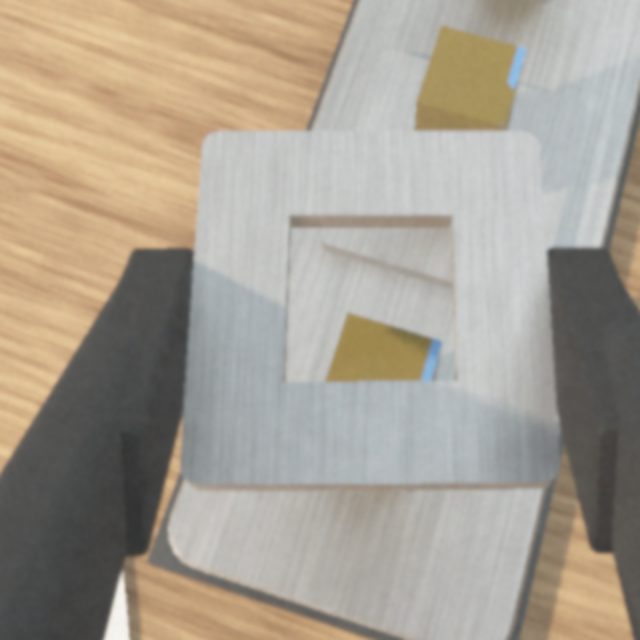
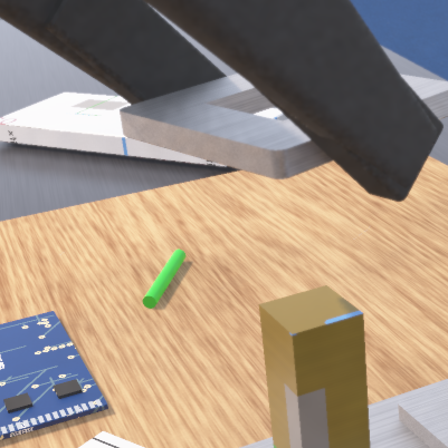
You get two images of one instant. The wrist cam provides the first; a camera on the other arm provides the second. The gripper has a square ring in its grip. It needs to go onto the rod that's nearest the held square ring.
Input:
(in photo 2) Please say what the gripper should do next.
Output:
Turn the square ring 17° clockwise, as seen from its top. Then push it straight on.
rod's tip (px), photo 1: (380, 374)
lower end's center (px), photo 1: (370, 306)
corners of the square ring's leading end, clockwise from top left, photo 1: (207, 145), (534, 145), (556, 489), (183, 491)
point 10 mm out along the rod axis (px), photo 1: (380, 357)
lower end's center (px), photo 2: (288, 123)
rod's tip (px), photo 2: (310, 308)
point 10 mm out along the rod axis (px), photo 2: (306, 261)
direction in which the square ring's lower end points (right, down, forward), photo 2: [0.09, 0.88, 0.46]
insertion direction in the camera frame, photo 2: [0.09, 0.89, 0.46]
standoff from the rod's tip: 37 mm
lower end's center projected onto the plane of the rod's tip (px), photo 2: (303, 307)
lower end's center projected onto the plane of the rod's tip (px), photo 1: (370, 377)
